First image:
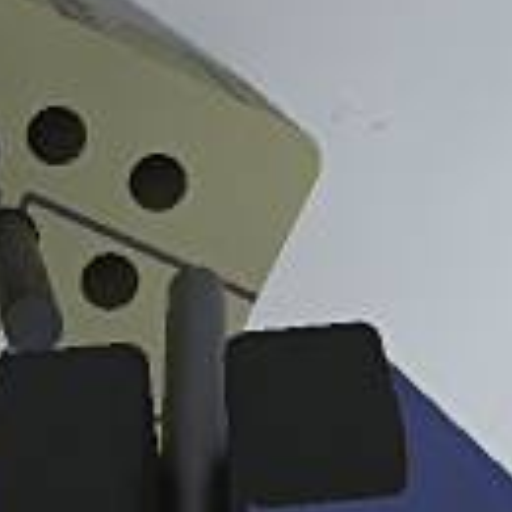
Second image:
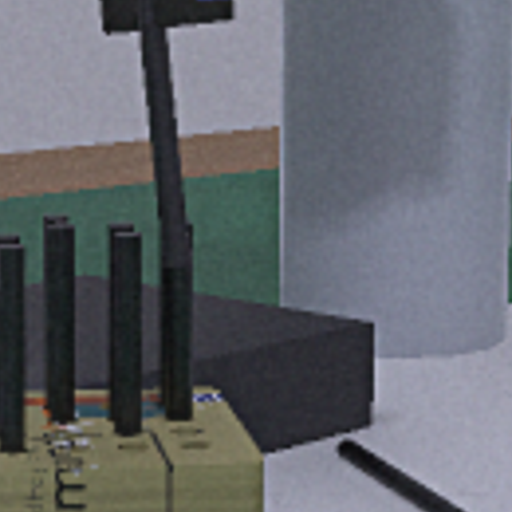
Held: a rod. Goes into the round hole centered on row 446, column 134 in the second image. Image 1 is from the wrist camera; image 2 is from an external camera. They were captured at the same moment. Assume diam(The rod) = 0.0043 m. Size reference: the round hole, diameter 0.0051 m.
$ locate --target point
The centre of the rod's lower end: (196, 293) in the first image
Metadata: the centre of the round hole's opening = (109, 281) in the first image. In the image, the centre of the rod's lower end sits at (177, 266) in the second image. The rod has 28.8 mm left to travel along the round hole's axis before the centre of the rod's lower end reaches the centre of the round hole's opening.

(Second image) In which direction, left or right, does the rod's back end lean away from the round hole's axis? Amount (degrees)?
6 degrees left
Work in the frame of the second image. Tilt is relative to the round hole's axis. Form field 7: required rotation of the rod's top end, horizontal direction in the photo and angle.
Right, 6°
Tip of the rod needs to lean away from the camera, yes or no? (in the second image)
Yes
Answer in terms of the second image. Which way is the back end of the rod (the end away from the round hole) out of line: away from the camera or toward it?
Away from the camera
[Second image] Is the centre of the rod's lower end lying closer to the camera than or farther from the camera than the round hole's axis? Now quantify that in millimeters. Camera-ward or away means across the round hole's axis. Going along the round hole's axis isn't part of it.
0.0 mm
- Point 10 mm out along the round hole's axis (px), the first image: (121, 308)
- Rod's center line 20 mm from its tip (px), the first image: (196, 374)
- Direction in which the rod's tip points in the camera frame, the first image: [-0.08, -0.28, 0.96]
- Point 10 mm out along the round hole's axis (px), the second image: (134, 384)
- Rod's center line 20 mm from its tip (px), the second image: (164, 136)
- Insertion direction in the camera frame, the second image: [0.00, 0.97, 0.25]
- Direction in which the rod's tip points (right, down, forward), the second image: [0.11, 0.98, 0.15]
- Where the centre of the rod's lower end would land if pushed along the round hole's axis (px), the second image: (176, 447)
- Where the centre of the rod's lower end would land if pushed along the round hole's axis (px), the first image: (151, 218)
